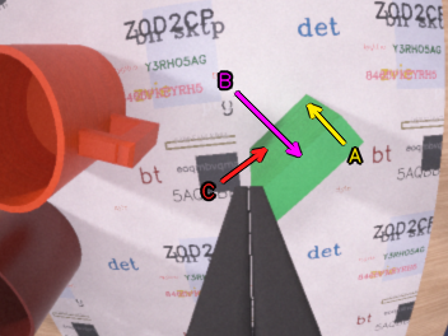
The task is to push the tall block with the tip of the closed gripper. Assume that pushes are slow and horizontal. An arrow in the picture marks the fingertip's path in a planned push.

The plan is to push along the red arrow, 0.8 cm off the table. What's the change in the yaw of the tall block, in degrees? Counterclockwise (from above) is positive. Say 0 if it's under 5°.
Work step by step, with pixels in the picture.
The push goes from (222, 181) to (264, 150).
In the picture, it goes mostly right.
The center of mass is at (294, 145). Projected to the push's height, it's at (287, 132).
The push's line passes through the center of mass.
Pushing right, through the center of mass, slides it with almost no turn.
Answer: 0
